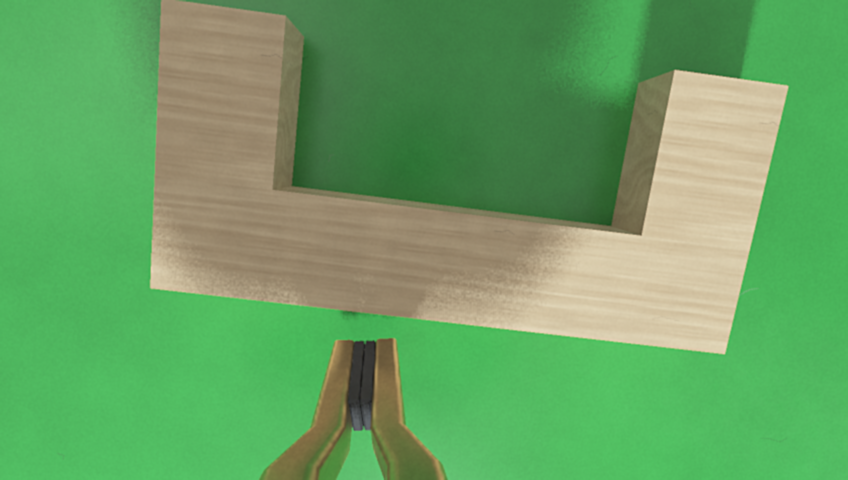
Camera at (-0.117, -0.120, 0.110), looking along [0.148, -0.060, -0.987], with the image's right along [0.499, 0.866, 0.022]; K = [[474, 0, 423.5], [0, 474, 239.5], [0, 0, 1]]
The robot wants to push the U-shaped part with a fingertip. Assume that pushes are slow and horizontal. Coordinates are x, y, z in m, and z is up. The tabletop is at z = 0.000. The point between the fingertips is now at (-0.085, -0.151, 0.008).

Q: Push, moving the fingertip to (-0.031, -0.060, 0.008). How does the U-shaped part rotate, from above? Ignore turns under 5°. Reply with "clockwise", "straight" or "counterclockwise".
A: straight

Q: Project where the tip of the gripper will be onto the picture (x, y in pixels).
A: (823, 358)
